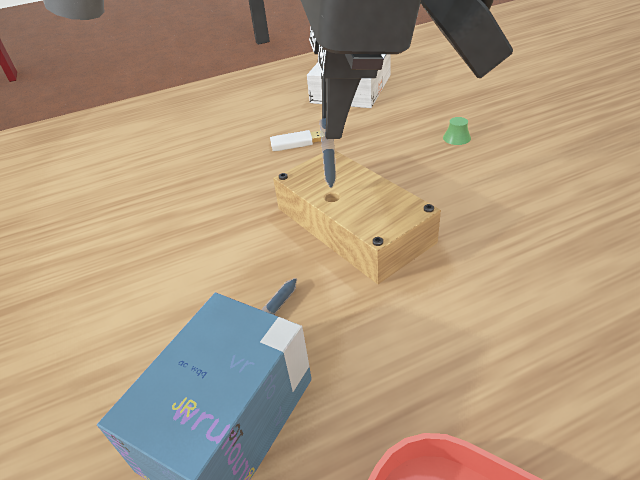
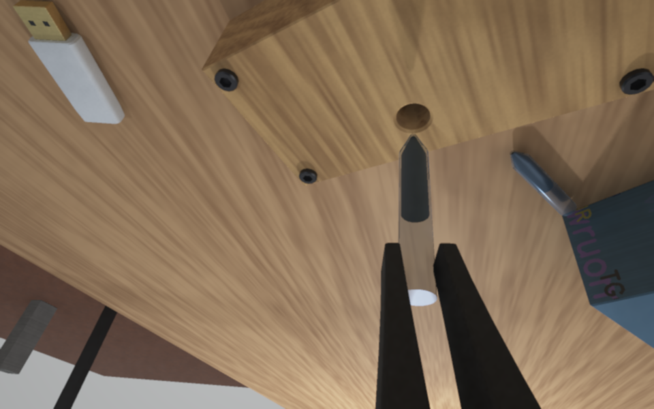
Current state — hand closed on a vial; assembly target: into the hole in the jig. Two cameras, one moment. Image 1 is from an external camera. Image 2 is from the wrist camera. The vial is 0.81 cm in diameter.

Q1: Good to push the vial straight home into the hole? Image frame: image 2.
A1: Yes. It's lined up and straight, so slide it straight in.
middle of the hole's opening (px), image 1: (332, 196)
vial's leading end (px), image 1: (331, 187)
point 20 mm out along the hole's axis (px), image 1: (330, 172)
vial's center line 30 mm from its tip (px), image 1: (328, 149)
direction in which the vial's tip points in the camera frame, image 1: [0.08, 0.74, 0.66]
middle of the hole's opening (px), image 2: (413, 118)
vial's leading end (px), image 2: (413, 136)
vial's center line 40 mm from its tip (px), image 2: (416, 257)
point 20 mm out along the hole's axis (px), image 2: (414, 167)
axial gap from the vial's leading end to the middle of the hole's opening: 7.8 mm
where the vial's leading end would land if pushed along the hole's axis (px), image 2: (412, 118)
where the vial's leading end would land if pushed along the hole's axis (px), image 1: (332, 196)
